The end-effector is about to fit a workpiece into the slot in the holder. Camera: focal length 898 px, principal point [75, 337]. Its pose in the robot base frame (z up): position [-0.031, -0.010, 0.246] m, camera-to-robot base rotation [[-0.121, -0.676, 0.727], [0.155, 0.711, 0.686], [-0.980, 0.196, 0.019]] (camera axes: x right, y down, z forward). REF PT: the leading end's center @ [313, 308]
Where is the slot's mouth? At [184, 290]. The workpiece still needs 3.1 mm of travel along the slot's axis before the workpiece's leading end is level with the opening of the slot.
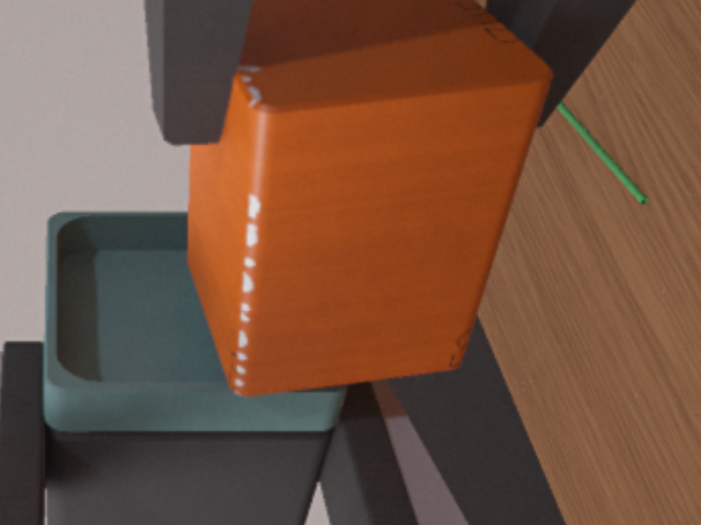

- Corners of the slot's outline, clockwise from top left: [56, 215], [287, 216], [340, 381], [55, 381]
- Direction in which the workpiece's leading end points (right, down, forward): [0.07, 0.73, 0.68]
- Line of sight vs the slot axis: 51°
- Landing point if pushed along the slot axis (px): [309, 325]

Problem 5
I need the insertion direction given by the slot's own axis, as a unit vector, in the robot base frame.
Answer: [0.00, 0.99, 0.17]

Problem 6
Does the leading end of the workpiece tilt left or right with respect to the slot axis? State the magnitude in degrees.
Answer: Right, 4°

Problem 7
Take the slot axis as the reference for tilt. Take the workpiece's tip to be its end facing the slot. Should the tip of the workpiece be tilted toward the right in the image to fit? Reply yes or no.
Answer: no

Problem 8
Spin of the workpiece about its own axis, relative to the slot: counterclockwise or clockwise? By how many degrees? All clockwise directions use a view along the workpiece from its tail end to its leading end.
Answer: Counterclockwise, 6°

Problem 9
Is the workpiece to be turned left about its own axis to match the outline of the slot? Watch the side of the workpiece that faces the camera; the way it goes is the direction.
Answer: Yes

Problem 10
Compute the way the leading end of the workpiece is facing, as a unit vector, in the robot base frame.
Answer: [-0.01, 1.00, 0.09]

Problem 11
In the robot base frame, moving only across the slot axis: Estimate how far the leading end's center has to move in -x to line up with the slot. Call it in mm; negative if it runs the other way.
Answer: -9

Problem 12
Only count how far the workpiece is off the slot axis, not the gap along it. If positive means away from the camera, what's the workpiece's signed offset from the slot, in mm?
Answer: -3 mm

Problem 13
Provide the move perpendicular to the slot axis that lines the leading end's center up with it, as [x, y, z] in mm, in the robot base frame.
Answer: [9.5, -2.6, 15.7]

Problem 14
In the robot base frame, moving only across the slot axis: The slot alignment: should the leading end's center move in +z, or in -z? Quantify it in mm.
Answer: +z, 16 mm

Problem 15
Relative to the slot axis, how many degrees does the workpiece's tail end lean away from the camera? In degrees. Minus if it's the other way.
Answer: -1
